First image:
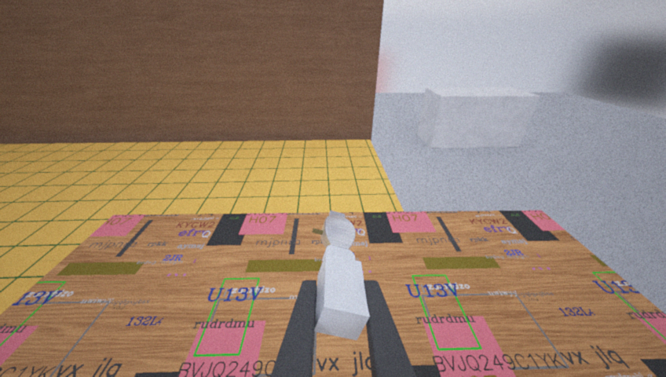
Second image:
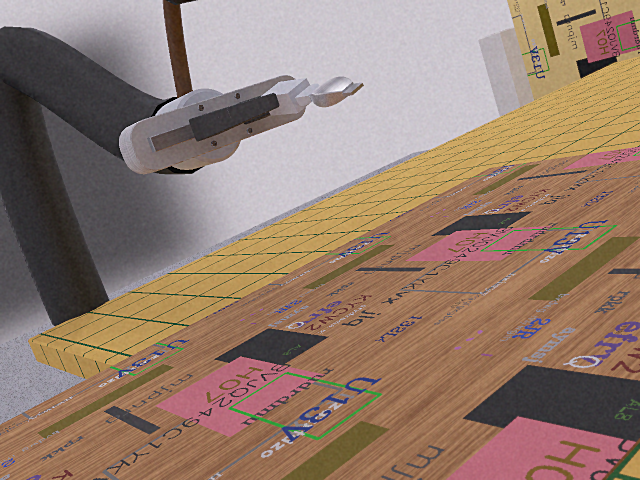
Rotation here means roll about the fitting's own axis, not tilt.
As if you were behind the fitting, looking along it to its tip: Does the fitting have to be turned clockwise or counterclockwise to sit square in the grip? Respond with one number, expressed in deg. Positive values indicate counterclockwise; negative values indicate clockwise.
17
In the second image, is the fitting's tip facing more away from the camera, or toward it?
toward
